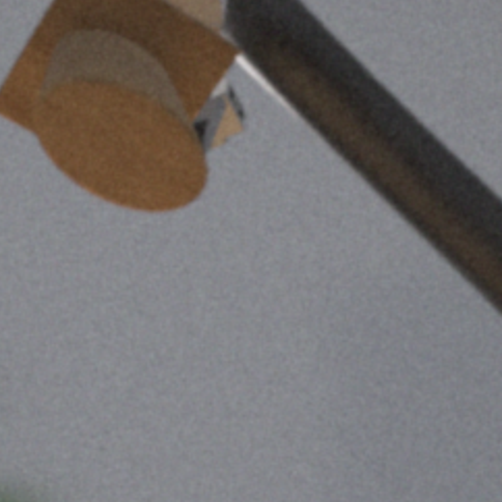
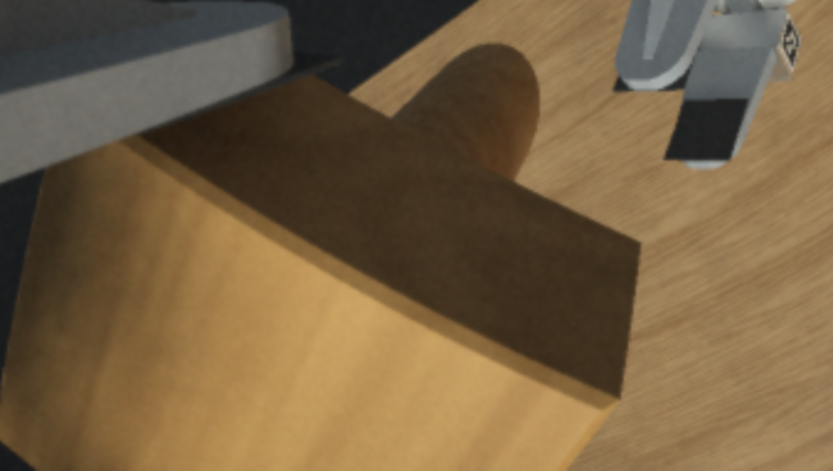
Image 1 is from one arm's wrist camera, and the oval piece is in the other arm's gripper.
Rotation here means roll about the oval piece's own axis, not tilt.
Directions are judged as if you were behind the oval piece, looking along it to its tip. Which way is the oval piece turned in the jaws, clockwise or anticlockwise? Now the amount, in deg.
28 degrees clockwise
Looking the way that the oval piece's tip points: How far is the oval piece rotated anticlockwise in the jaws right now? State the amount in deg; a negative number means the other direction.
-28
